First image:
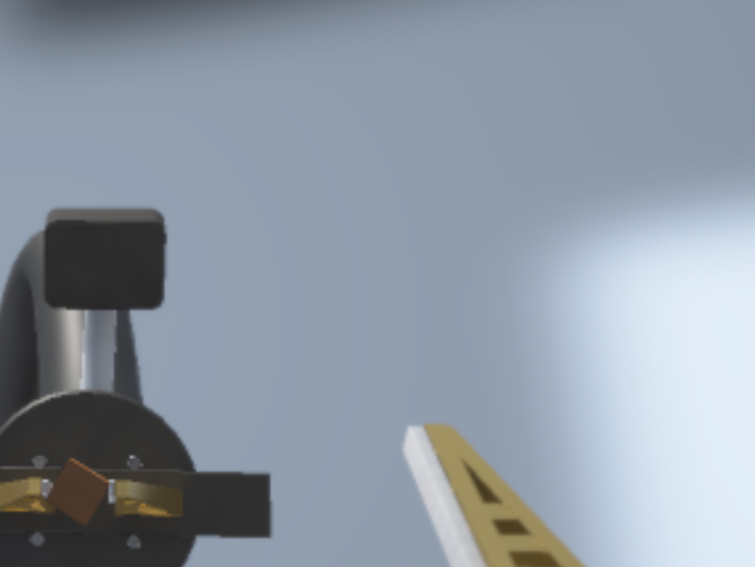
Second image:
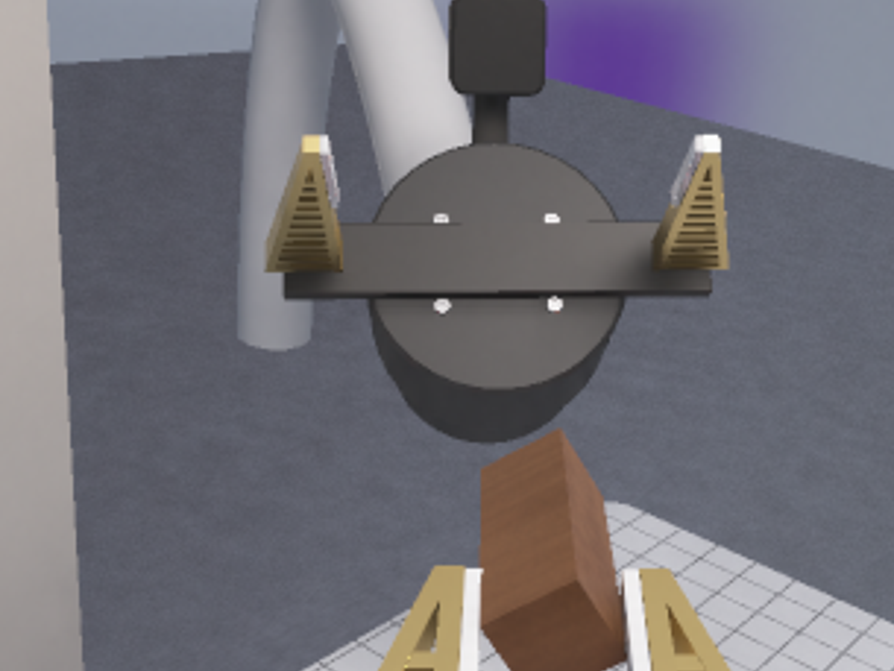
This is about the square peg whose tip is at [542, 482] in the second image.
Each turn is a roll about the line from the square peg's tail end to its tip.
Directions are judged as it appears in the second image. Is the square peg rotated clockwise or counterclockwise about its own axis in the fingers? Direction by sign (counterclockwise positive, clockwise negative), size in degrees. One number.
30
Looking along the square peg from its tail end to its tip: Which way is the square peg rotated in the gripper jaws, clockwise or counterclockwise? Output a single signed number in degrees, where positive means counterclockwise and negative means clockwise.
30
